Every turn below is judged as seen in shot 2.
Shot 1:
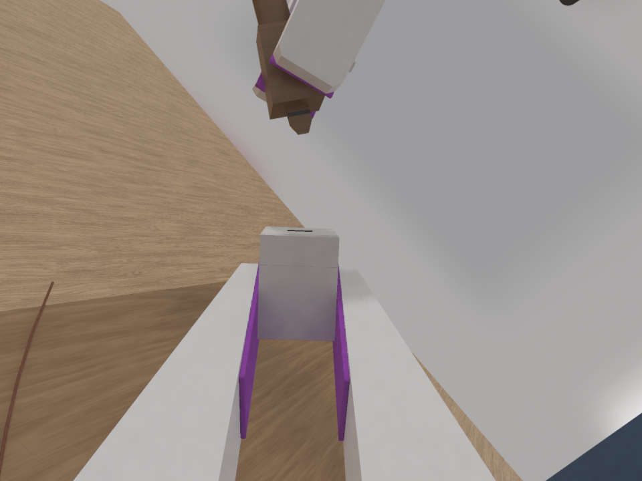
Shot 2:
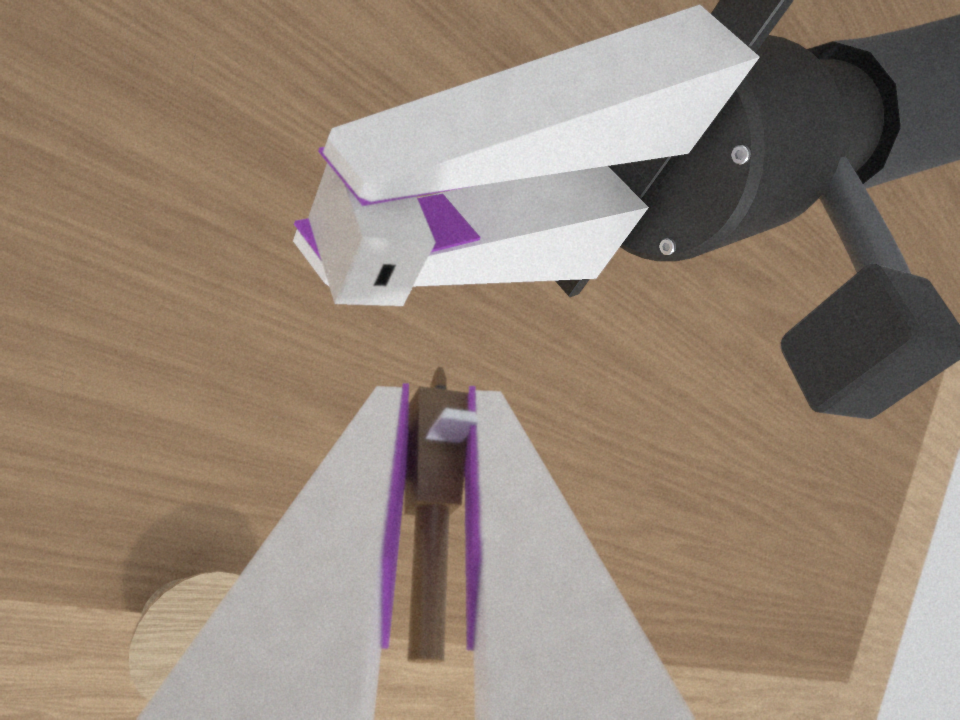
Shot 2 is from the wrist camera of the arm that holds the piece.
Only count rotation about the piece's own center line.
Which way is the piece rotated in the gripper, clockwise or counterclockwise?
clockwise
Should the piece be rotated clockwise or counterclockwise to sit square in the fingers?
counterclockwise
